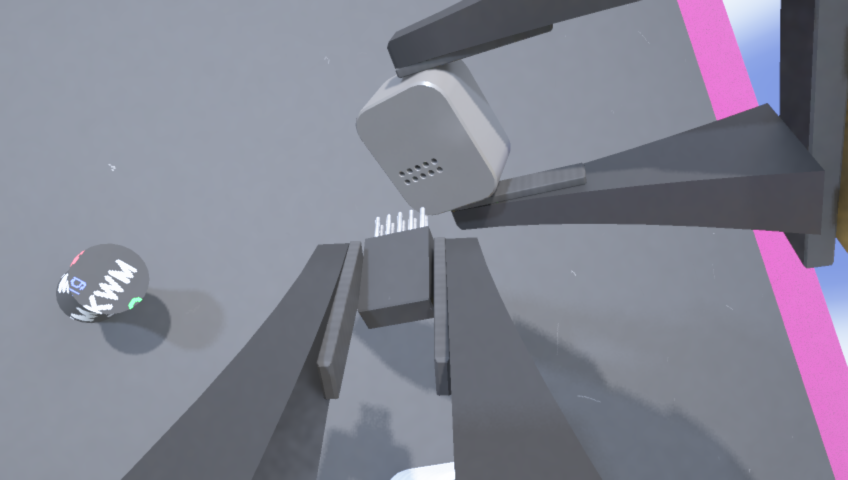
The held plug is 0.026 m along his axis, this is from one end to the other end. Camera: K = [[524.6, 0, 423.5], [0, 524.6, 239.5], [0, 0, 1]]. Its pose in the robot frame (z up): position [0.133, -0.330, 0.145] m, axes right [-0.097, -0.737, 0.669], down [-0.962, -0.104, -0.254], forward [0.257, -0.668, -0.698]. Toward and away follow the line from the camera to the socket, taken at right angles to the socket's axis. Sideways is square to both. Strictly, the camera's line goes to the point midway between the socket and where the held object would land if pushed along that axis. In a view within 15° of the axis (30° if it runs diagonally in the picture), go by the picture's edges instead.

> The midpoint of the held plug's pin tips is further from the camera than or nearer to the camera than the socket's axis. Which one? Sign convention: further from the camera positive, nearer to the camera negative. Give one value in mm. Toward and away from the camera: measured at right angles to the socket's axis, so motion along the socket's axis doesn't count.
-1.4

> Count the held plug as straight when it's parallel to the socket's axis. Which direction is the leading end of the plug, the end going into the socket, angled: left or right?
left

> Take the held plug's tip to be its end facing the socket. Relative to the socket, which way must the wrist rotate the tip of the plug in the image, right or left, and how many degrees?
Right, 17.7 degrees

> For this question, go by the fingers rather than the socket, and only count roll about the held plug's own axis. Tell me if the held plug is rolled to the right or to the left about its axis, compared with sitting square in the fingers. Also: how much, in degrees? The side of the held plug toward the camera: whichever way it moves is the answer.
left, 12.4°

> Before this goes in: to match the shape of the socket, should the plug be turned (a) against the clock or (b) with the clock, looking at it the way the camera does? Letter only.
a

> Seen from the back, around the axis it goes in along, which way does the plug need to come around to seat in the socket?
Counterclockwise

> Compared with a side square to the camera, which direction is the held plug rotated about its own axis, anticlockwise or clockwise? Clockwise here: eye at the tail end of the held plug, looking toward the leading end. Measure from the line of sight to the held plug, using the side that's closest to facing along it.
anticlockwise

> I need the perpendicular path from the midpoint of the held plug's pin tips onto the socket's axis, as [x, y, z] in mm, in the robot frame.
[0.4, 0.8, -1.9]

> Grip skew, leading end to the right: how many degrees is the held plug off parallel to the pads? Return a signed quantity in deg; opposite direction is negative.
0.0

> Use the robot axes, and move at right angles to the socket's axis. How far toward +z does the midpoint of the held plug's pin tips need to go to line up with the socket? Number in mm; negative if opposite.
-1.9

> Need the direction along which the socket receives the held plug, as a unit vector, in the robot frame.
[0.77, -0.63, -0.10]

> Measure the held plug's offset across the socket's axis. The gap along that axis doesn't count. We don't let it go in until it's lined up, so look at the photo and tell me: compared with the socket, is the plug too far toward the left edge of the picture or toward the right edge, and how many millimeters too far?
Toward the right edge, 1.5 mm

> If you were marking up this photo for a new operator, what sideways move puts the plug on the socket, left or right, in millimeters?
Left, 1.5 mm

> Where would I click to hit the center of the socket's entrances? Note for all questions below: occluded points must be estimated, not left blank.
[420, 172]

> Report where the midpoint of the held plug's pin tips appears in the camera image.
[401, 218]

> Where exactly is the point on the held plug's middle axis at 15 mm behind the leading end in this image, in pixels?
[399, 268]

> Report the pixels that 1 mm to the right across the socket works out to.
4.1

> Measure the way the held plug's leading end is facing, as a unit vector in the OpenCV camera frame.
[0.00, -0.71, 0.71]

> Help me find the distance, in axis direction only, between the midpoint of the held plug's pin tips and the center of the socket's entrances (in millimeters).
18.3 mm

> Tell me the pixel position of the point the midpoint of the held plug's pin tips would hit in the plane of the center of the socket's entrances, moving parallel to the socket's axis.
[428, 171]
